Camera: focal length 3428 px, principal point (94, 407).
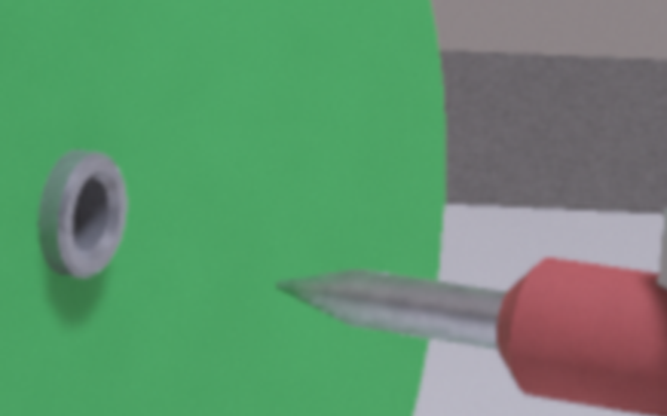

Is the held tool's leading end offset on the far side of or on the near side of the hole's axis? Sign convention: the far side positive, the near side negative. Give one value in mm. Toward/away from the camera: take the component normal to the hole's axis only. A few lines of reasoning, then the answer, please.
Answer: Tip at (277, 285), hole at (96, 216)
Gap along the axis ≈ 15.0 mm
Pushed straight in, it lands at (95, 255)
Its miss has a component of 4.8 px to the far side
Scale that way ≈ 7.17 px/mm
Offset = 4.8 / 7.17 = 0.7 mm
=> 0.7

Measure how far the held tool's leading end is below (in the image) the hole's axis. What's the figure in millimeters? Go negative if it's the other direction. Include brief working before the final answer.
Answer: Tip at (277, 285), hole at (96, 216)
Gap along the axis ≈ 15.0 mm
Pushed straight in, it lands at (95, 255)
Its miss has a component of 39.7 px toward the bottom of the picture
Scale that way ≈ 13.96 px/mm
Offset = 39.7 / 13.96 = 2.8 mm
=> 2.8

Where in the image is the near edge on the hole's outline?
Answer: (77, 212)

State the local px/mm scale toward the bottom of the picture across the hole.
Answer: 14.0
